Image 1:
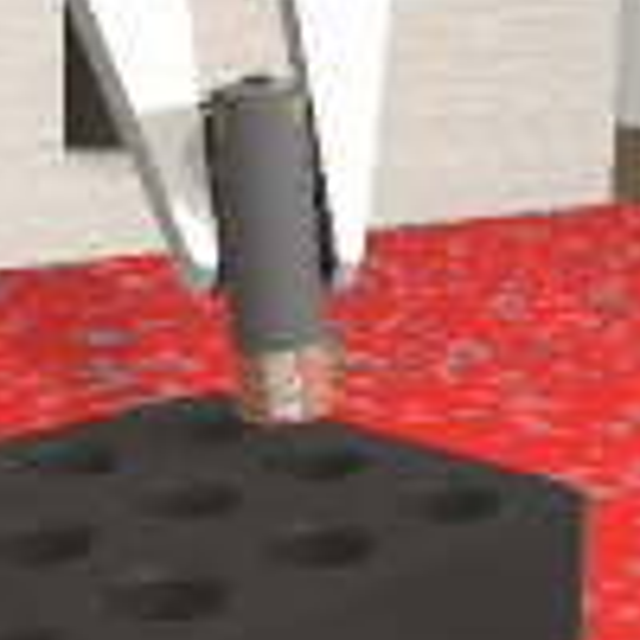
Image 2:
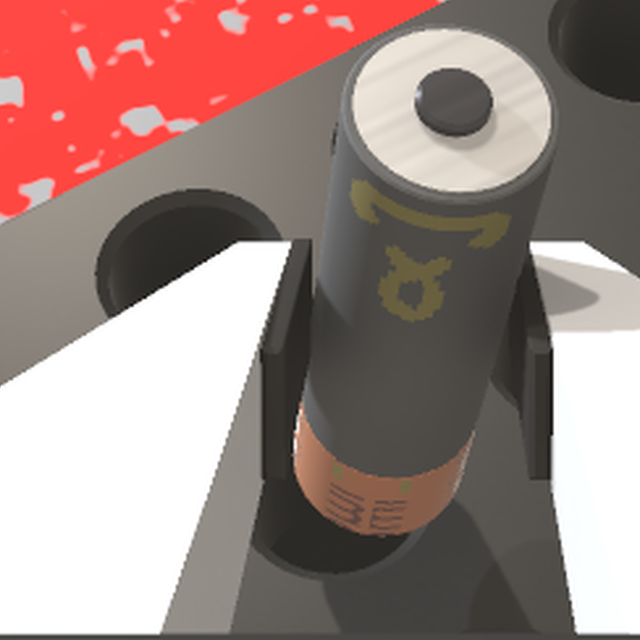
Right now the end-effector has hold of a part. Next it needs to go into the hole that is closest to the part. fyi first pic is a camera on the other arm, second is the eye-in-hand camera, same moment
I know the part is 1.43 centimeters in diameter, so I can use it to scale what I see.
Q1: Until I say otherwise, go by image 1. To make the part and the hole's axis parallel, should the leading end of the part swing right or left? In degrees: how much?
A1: left, 6°
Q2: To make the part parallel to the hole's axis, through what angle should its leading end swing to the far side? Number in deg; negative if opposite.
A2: -1
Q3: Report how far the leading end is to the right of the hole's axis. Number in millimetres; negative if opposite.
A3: -4.1
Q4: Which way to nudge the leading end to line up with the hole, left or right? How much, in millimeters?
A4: right, 4.1 mm
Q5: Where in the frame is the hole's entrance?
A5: (312, 462)
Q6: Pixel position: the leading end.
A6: (286, 412)
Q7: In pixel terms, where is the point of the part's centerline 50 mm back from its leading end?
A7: (255, 84)
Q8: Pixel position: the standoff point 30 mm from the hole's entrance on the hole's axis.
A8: (317, 266)
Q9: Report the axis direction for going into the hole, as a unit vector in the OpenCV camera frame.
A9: [-0.03, 1.00, 0.09]
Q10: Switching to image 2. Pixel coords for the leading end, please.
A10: (378, 457)
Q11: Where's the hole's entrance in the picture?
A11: (334, 482)
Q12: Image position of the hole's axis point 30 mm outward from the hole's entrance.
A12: (320, 304)
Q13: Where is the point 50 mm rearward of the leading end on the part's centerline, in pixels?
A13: (452, 108)
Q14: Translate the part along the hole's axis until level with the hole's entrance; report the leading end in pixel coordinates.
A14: (379, 497)
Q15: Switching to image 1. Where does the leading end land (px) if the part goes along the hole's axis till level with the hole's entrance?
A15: (284, 460)
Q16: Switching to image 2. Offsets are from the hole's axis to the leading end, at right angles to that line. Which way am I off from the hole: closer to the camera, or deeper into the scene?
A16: Closer to the camera.
